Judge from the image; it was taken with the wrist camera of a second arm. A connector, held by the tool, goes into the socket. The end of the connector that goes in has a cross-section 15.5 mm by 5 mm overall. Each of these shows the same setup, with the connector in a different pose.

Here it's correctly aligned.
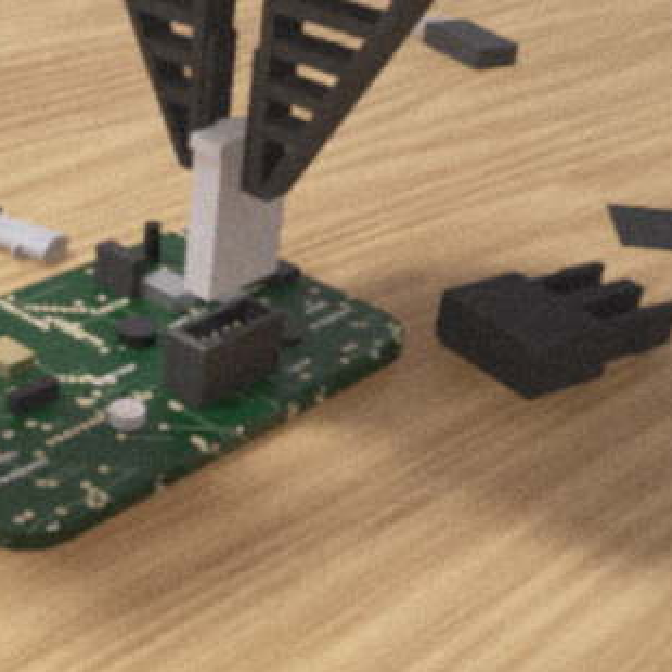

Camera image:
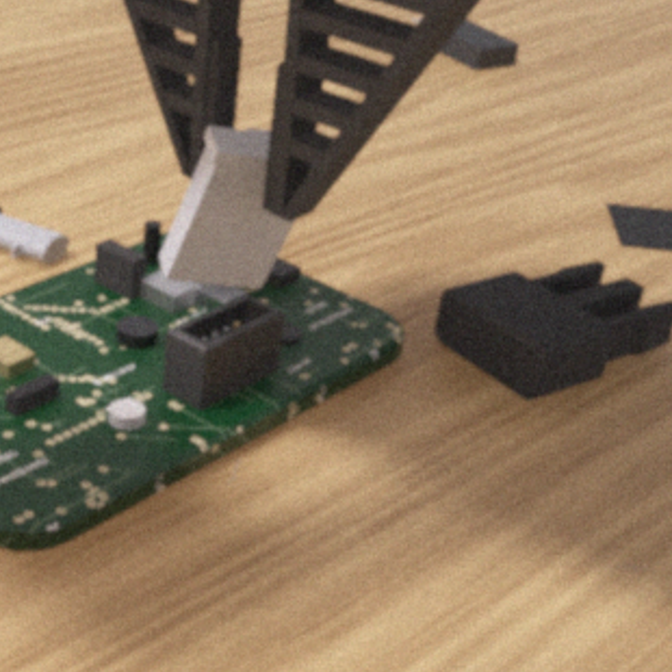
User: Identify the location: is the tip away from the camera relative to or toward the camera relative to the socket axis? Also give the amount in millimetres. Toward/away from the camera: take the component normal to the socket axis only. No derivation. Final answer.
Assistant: 0.8 mm toward
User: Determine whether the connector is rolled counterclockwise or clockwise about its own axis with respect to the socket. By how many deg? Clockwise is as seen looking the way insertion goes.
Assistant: 31° clockwise
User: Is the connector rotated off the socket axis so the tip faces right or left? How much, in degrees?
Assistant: 16° left
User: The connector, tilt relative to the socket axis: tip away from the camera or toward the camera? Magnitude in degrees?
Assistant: 14° away

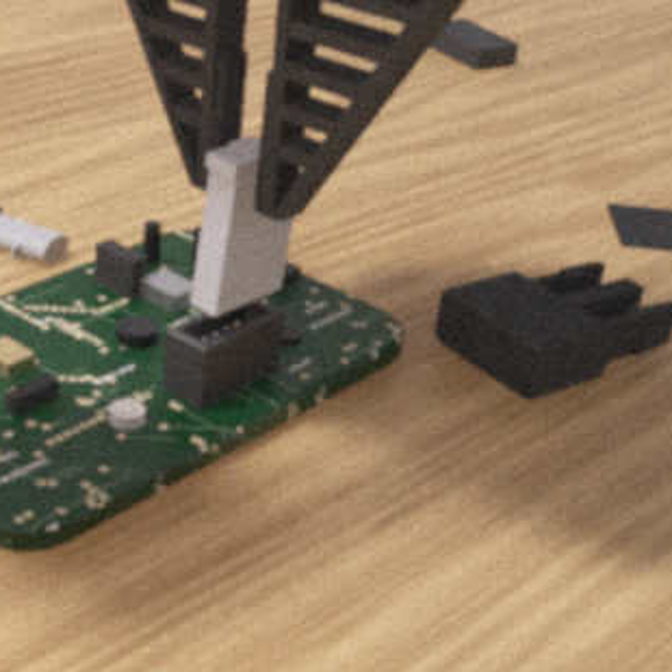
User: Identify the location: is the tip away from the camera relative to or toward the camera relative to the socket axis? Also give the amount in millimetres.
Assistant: 1.2 mm away
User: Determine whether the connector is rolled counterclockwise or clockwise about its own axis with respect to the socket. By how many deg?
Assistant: 0°
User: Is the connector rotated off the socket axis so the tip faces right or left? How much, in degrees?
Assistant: 3° left
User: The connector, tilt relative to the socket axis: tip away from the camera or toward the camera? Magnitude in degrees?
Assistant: 0°

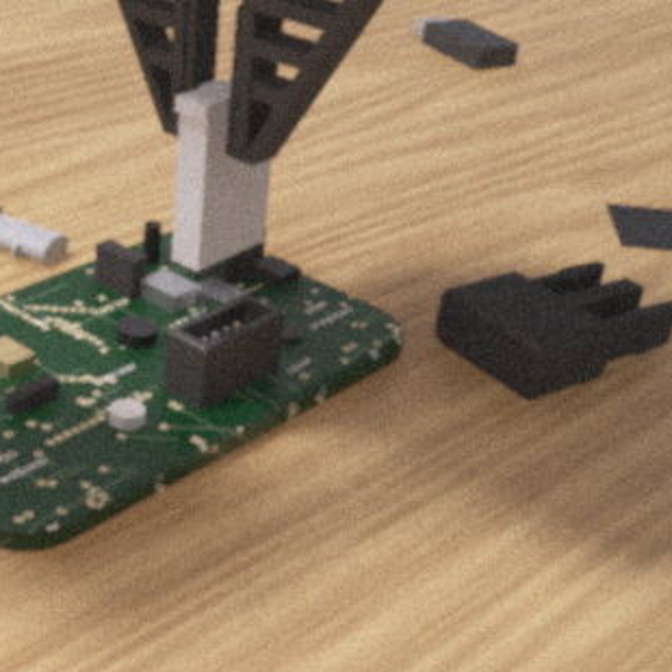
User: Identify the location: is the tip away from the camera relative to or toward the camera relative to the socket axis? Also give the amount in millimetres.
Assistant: 2.4 mm toward
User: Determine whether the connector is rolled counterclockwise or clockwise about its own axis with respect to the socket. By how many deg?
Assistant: 3° counterclockwise
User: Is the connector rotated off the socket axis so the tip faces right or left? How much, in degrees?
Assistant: 1° right
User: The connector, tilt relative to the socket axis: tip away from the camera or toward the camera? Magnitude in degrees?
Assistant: 1° toward

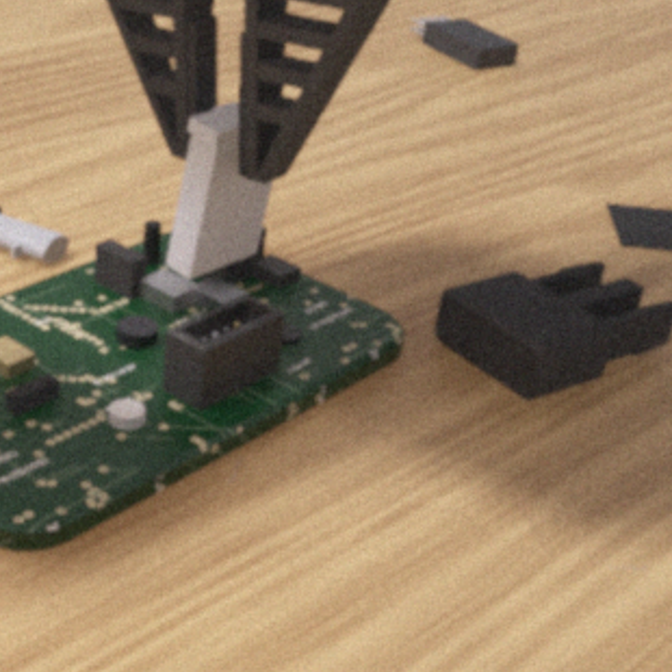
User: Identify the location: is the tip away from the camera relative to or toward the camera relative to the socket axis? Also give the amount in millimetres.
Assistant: 6.4 mm away
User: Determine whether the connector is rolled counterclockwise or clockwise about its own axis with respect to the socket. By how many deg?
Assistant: 0°
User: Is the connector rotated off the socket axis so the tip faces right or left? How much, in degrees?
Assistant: 7° left
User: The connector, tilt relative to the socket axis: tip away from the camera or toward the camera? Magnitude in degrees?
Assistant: 3° away

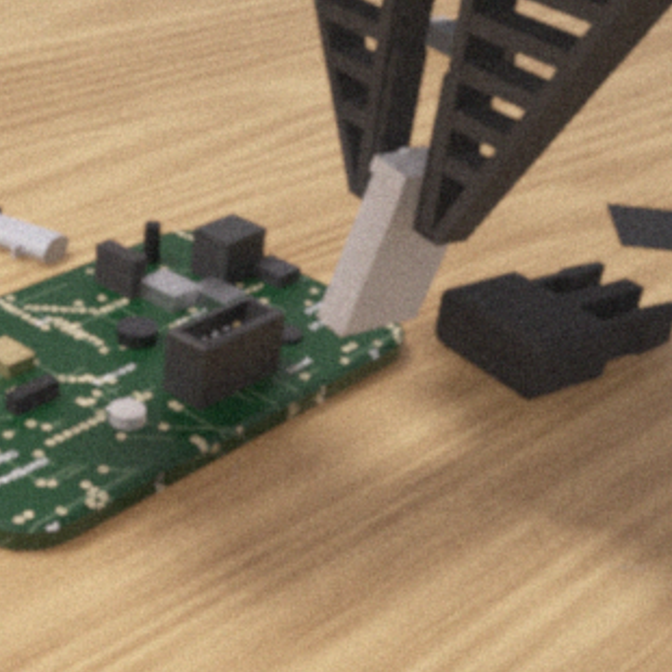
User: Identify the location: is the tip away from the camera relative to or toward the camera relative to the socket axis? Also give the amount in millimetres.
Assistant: 16.3 mm toward
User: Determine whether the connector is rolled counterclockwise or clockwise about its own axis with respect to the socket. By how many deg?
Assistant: 7° clockwise
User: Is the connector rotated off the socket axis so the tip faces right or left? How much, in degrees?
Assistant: 12° left
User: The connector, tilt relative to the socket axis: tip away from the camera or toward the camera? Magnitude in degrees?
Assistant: 2° away

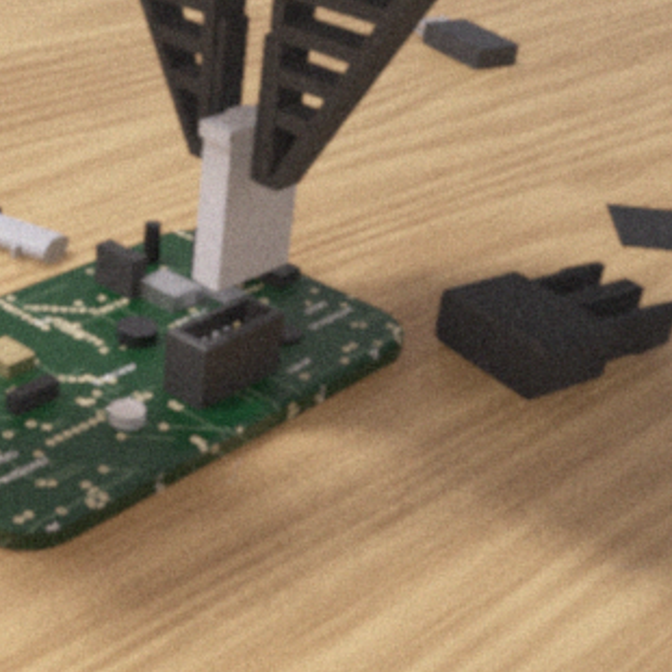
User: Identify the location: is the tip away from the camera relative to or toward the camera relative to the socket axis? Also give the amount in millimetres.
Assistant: 1.7 mm toward
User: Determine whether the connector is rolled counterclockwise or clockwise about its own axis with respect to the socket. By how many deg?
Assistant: 2° clockwise
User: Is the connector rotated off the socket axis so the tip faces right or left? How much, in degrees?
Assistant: 0°
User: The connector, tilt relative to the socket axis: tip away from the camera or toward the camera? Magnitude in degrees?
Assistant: 0°
